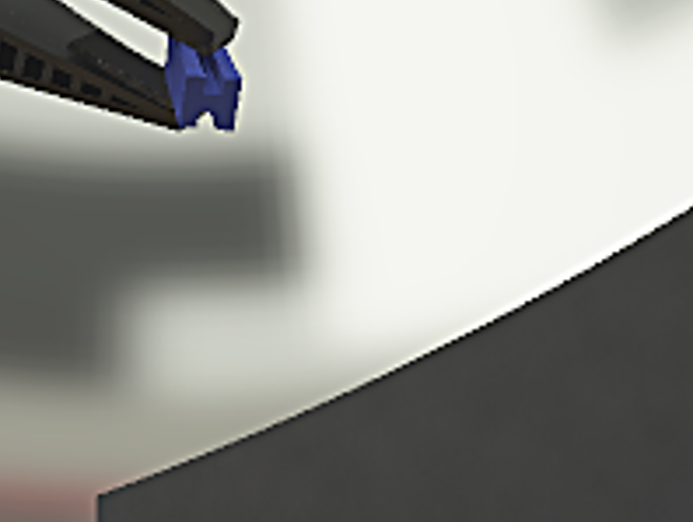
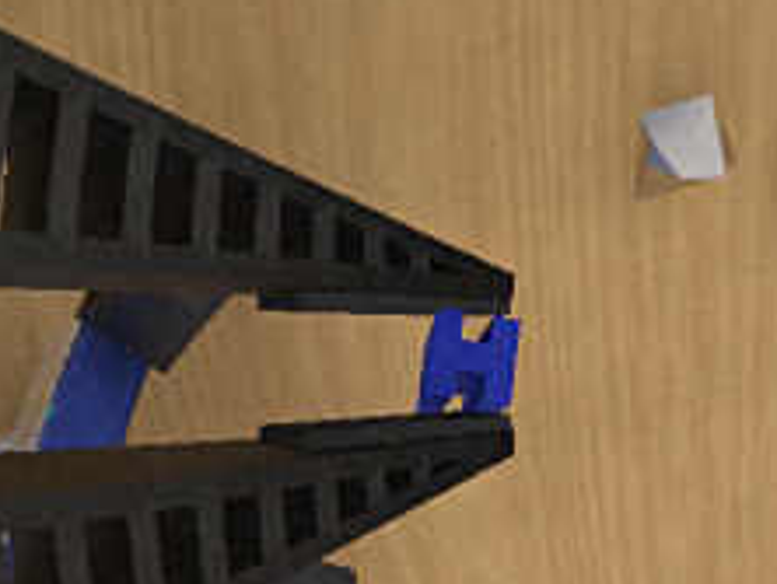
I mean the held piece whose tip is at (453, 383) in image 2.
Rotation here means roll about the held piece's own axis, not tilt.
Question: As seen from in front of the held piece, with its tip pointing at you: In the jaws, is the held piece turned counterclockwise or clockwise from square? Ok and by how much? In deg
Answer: counterclockwise, 9°

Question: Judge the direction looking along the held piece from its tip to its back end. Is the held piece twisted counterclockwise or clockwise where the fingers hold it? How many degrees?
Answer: counterclockwise, 9°
